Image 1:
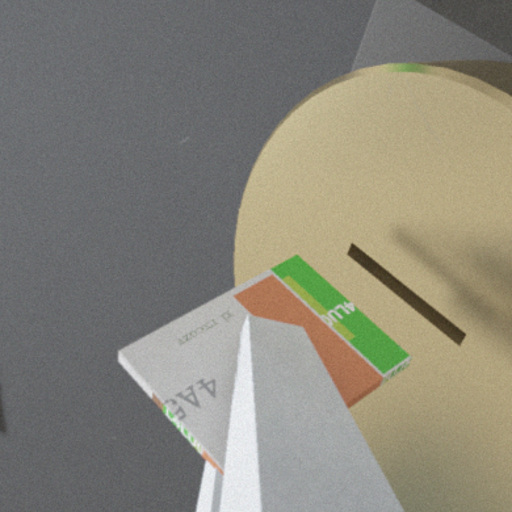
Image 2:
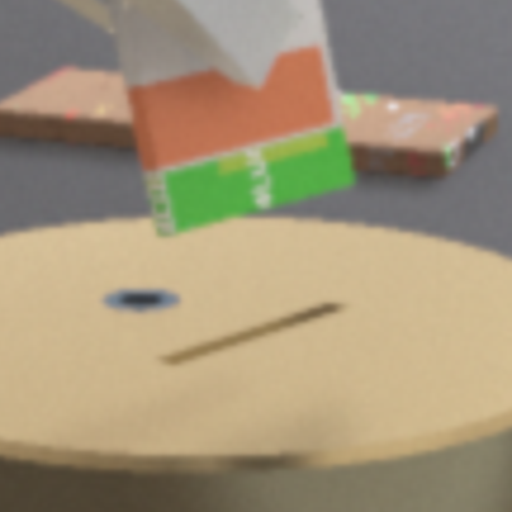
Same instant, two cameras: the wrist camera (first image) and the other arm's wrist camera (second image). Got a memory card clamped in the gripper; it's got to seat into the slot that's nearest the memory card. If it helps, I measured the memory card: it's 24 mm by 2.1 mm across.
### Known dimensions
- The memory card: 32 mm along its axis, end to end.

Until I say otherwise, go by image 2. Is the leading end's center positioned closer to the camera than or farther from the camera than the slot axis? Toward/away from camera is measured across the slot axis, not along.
Farther
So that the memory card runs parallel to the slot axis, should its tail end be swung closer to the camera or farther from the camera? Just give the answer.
Closer
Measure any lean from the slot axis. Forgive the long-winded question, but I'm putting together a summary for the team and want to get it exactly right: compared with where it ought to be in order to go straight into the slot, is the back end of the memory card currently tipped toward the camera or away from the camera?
Away
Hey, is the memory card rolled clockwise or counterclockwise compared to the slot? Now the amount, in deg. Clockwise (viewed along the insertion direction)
Clockwise, 2 degrees
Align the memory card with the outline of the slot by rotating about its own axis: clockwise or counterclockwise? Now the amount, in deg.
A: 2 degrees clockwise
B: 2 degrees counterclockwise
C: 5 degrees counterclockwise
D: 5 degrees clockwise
B
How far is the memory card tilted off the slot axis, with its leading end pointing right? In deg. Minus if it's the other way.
11
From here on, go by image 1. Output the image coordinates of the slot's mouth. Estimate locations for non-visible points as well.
(403, 292)
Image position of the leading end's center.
(351, 307)
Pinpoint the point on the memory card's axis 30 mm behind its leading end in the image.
(185, 410)
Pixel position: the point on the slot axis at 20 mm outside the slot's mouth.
(318, 326)
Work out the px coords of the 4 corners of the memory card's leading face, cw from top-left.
(297, 253), (413, 356), (409, 365), (295, 263)
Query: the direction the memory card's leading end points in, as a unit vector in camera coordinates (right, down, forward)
[0.74, -0.45, 0.50]
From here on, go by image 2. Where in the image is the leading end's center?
(258, 210)
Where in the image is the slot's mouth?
(254, 332)
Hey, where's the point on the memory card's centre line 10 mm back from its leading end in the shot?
(237, 102)
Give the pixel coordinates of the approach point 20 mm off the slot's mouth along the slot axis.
(250, 124)
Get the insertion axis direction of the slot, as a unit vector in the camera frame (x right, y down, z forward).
[-0.03, 0.89, 0.45]
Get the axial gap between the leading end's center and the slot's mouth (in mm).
11.8 mm
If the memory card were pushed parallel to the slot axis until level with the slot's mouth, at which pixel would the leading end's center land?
(261, 330)
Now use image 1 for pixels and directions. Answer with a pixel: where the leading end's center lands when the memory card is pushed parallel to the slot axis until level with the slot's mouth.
(399, 288)
